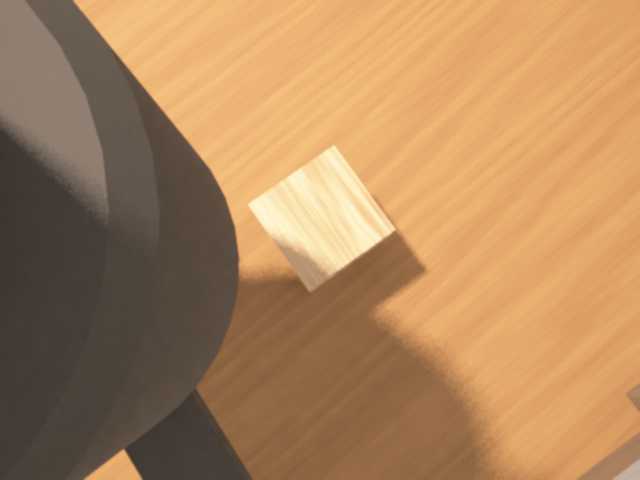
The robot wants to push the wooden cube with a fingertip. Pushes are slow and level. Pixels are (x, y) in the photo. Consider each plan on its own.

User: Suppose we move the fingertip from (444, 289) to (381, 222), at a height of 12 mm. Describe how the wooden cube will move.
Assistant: It slides, and turns counterclockwise by about 35° (seen from above).

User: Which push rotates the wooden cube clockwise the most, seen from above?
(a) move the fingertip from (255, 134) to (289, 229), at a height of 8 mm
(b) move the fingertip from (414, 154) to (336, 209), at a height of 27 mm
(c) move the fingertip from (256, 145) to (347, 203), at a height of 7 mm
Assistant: (c)

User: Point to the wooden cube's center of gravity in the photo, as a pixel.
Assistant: (321, 224)

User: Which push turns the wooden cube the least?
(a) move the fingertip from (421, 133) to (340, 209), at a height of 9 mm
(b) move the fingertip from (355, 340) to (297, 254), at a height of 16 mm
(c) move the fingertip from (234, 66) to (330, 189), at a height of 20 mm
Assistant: (a)
